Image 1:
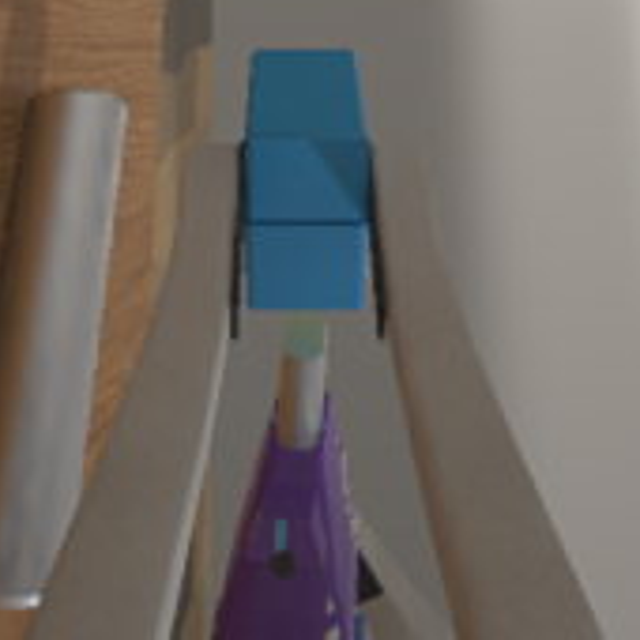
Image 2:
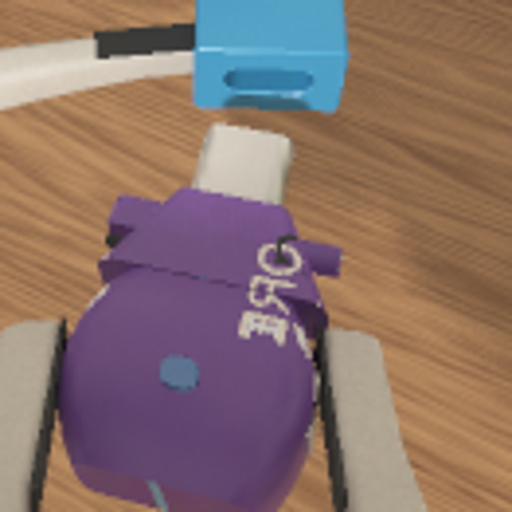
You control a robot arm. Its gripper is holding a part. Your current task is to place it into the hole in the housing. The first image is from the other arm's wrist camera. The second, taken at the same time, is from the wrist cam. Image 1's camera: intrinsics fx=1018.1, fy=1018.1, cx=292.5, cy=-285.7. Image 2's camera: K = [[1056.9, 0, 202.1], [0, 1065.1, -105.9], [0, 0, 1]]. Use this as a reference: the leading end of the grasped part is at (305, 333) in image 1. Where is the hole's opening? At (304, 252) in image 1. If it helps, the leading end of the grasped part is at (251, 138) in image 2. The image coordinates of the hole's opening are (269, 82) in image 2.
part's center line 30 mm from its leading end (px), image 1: (290, 571)
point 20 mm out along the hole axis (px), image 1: (304, 383)
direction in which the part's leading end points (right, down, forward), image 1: [0.07, -0.99, 0.08]
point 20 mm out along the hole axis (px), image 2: (273, 203)
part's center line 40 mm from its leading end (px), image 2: (180, 430)
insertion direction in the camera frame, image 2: [0.02, -0.70, 0.71]
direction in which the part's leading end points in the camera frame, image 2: [0.24, -0.72, 0.65]
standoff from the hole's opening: 9.9 mm
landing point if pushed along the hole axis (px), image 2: (249, 81)
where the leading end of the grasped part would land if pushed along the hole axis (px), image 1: (305, 266)

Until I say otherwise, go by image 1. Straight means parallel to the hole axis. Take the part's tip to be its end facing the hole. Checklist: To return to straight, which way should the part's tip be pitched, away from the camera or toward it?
The tip should be pitched 13.1° toward the camera.

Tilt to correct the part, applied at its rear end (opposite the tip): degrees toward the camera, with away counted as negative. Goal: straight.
-13.1°

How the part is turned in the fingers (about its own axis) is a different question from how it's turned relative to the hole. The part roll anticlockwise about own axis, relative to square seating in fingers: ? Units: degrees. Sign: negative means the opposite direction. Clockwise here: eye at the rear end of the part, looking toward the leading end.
+6.7

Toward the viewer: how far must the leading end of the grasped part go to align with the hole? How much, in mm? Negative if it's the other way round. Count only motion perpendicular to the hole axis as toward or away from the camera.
-2.9

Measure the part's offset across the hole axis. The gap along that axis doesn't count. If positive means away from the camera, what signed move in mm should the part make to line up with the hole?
+2.9 mm

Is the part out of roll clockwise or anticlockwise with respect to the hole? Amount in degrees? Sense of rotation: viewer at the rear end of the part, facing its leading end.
anticlockwise, 6.2°

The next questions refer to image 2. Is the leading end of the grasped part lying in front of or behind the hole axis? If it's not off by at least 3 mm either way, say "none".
none
